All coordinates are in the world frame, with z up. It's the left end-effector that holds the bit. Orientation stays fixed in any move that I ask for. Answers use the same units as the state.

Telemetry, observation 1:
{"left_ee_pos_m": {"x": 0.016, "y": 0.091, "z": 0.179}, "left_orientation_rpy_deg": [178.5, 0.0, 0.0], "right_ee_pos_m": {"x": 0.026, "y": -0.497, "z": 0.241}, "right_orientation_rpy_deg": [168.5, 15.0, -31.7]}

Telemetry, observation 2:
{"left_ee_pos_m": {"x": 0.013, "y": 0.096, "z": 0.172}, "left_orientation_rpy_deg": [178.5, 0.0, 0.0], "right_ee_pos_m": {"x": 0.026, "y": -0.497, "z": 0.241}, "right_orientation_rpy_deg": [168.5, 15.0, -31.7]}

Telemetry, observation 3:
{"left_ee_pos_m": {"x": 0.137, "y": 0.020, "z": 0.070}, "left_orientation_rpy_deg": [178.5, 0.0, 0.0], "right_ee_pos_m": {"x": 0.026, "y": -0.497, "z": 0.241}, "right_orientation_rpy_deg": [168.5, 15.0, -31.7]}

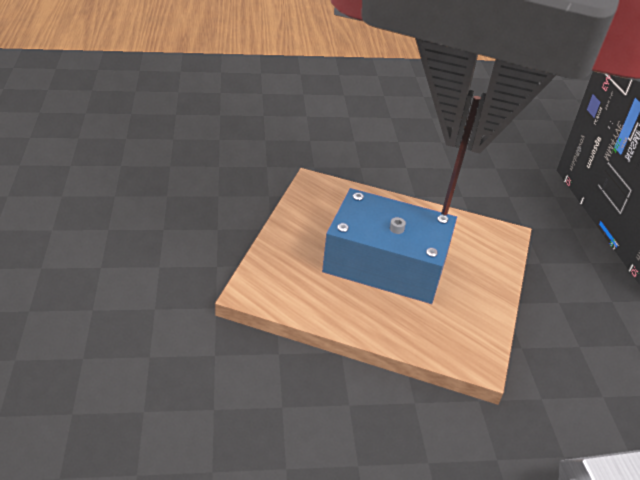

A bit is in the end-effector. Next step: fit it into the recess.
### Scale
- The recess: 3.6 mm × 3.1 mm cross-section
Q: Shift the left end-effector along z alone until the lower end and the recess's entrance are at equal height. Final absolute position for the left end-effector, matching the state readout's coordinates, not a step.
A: {"x": 0.137, "y": 0.020, "z": 0.068}

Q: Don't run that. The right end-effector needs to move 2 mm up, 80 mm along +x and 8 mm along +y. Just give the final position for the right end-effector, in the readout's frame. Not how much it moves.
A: {"x": 0.106, "y": -0.489, "z": 0.243}
